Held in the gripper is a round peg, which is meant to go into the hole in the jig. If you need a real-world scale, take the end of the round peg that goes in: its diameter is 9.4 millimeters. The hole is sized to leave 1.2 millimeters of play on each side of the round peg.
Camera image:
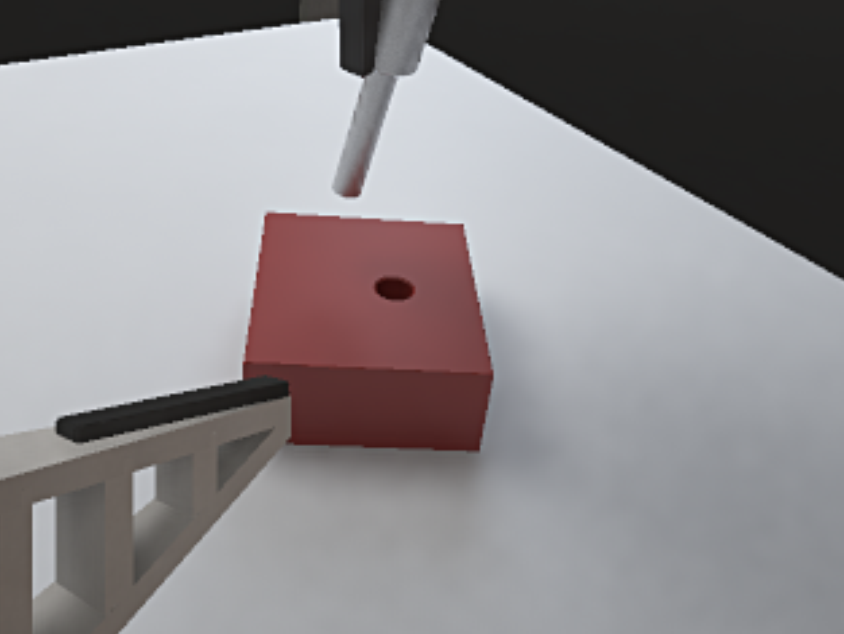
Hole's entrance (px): (394, 288)
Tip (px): (346, 189)
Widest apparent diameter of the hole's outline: 38 px
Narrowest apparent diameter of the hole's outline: 22 px
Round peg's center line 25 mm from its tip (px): (367, 122)
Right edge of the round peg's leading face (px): (361, 193)
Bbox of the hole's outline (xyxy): [375, 277, 413, 299]
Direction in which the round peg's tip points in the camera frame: [-0.28, 0.82, 0.50]
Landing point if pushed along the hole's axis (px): (340, 257)

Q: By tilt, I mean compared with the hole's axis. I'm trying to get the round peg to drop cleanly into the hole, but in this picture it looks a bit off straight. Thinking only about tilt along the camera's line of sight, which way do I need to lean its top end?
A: Away from the camera

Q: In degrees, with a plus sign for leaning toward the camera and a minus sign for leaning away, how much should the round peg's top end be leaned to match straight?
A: -4°

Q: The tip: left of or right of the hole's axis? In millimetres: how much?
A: 18.1 mm left

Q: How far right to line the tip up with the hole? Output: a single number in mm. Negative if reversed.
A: +18.1

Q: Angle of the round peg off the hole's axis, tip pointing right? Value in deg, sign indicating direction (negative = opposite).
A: -10

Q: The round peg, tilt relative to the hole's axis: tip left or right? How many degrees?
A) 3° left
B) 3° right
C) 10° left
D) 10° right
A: C

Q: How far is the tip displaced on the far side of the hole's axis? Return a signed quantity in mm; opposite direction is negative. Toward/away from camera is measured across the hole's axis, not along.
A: +14.1

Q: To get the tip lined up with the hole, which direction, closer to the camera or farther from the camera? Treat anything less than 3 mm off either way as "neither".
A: Closer
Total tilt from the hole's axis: 11°
